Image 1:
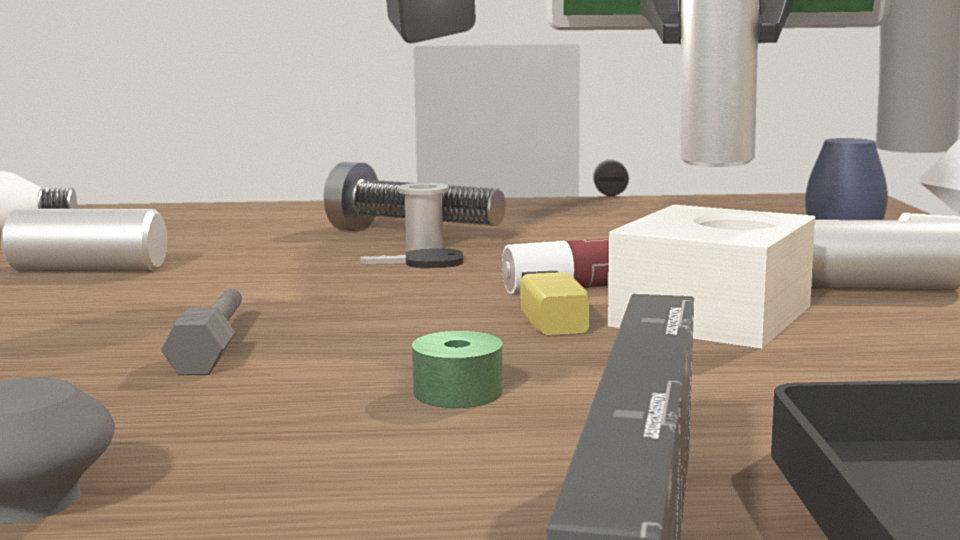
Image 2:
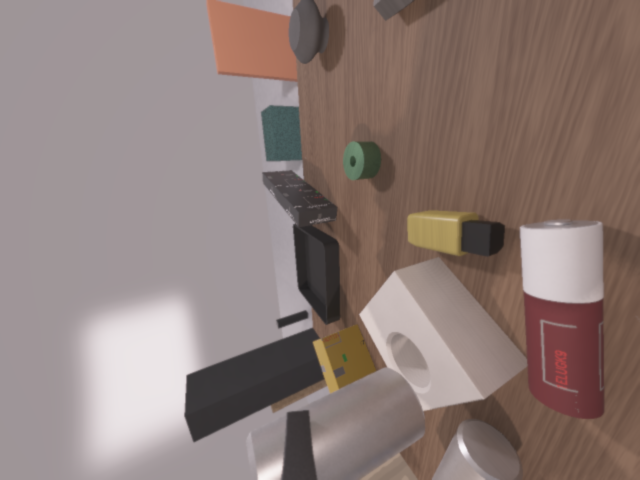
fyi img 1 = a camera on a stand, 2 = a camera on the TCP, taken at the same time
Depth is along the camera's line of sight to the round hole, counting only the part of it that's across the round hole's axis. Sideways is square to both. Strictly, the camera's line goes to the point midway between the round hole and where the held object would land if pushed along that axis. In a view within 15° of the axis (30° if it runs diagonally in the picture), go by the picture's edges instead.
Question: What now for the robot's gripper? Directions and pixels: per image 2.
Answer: Move the held shaft 13.3 mm up in the image and 12.7 mm farther from the camera. Then slide it straight in.
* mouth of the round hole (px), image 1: (737, 221)
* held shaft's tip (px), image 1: (717, 162)
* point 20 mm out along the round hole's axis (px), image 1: (739, 170)
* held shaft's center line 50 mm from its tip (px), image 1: (719, 34)
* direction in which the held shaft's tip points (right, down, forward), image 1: [0.04, 0.97, 0.25]
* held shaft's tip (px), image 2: (402, 398)
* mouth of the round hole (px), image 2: (406, 361)
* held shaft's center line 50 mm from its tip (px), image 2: (305, 454)
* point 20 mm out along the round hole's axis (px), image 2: (379, 375)
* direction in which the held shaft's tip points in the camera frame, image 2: [0.90, -0.16, 0.40]
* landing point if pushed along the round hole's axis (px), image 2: (433, 380)
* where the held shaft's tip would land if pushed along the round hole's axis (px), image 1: (715, 213)

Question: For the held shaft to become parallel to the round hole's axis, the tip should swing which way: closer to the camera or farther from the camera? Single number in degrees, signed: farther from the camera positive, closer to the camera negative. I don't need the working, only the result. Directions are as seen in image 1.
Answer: -1
